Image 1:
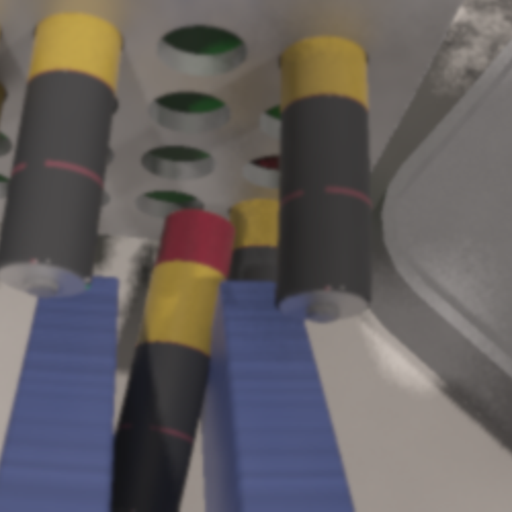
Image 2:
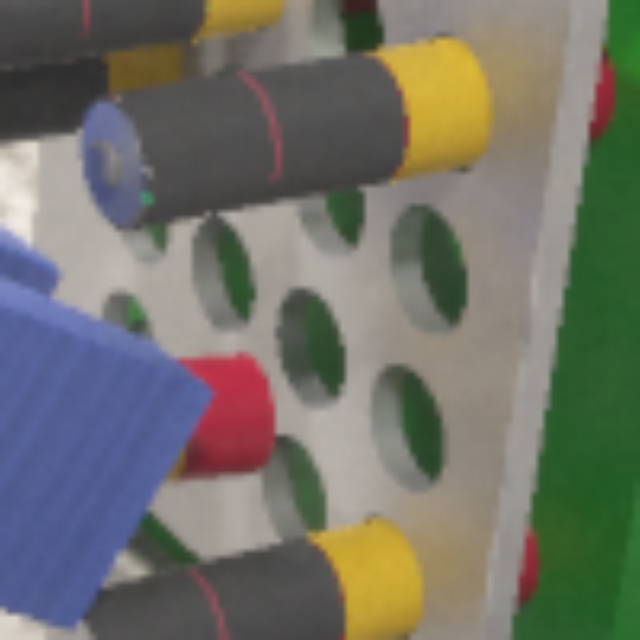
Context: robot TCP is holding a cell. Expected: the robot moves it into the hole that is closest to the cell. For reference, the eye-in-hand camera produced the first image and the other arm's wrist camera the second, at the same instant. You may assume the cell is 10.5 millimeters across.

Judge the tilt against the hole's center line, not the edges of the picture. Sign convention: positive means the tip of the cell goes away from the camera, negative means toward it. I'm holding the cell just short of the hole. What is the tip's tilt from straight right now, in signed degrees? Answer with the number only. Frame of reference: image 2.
-3.3
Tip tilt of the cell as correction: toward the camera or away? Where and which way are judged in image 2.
As correction, the tip should be tilted 3.3° away from the camera.
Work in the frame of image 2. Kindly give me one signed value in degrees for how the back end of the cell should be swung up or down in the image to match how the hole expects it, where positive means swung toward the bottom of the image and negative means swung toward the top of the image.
+6.0°
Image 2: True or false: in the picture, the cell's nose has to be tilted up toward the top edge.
True
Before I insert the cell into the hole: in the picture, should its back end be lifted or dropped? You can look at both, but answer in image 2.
Dropped
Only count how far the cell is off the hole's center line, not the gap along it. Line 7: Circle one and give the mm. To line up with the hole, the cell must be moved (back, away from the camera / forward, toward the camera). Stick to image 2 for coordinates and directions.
Back, away from the camera, 2 mm
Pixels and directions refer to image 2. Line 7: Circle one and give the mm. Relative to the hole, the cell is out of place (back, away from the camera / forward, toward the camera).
Forward, toward the camera, 2 mm
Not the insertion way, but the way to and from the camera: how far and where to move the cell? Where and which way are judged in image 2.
2 mm farther from the camera
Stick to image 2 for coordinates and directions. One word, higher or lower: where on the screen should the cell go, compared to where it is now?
higher
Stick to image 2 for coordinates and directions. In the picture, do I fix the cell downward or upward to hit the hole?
Fix it upward in the picture.
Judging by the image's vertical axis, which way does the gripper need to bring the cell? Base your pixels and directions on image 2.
Up
